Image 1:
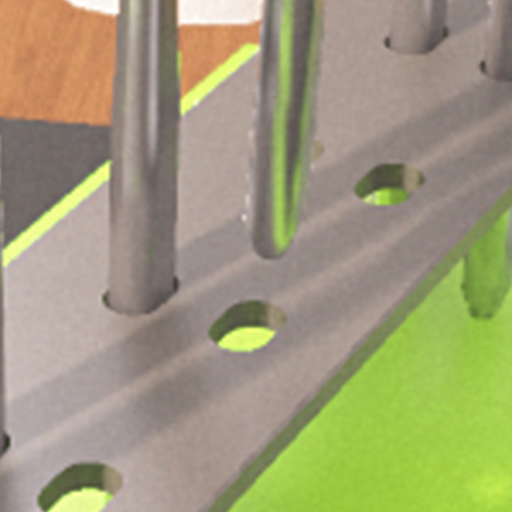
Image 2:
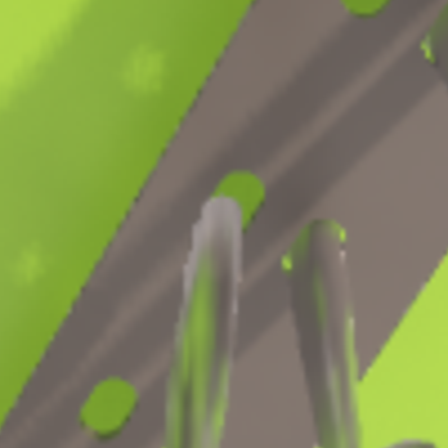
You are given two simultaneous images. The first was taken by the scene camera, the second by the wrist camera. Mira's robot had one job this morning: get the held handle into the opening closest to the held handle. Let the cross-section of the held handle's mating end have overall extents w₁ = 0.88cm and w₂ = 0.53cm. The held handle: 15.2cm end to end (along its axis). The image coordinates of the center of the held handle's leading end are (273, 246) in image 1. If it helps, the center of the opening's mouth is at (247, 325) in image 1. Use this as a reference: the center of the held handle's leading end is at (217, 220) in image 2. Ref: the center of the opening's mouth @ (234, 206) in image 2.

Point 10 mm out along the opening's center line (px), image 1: (251, 241)
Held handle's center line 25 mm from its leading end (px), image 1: (293, 24)
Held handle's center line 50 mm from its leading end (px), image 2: (202, 355)
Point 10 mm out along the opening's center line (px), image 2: (234, 229)
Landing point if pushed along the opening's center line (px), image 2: (218, 197)
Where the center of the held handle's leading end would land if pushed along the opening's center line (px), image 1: (268, 331)
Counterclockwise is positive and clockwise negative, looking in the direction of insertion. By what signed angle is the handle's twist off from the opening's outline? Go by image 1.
+10°
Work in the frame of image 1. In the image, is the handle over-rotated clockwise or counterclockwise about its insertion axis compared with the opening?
counterclockwise
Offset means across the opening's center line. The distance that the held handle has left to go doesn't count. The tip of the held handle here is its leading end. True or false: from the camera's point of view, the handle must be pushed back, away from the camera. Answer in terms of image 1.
True
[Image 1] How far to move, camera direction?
1 mm away from the camera.
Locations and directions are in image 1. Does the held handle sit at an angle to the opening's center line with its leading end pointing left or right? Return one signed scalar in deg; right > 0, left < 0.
-2
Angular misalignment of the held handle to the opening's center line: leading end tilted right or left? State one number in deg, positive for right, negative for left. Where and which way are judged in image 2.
1
